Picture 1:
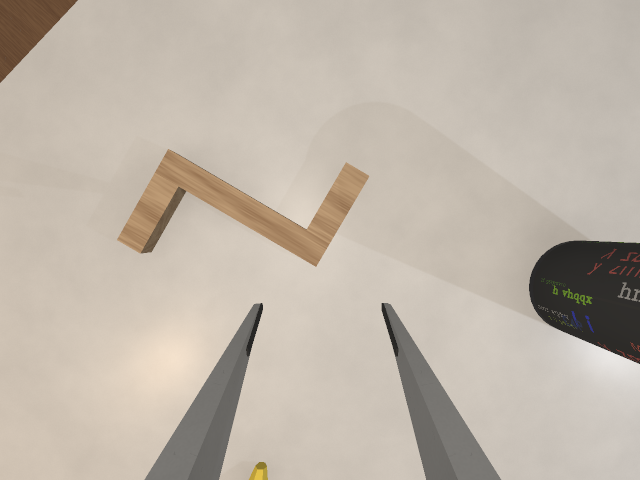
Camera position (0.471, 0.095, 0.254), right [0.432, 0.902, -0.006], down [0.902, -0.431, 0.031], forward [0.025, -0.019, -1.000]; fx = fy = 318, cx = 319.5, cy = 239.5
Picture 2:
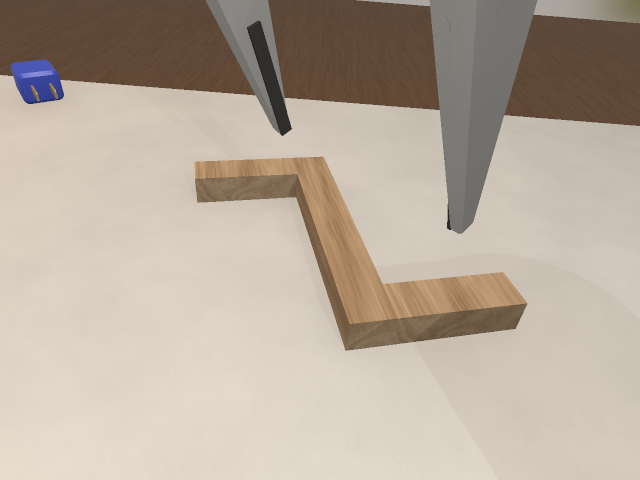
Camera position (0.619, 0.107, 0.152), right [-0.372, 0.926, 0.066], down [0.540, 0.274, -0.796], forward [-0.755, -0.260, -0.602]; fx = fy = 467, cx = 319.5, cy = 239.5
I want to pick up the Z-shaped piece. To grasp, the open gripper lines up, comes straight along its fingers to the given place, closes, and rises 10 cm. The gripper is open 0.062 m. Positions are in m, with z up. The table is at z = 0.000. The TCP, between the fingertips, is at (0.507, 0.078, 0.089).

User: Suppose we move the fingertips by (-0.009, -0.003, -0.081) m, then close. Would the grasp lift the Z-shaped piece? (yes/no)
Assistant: no
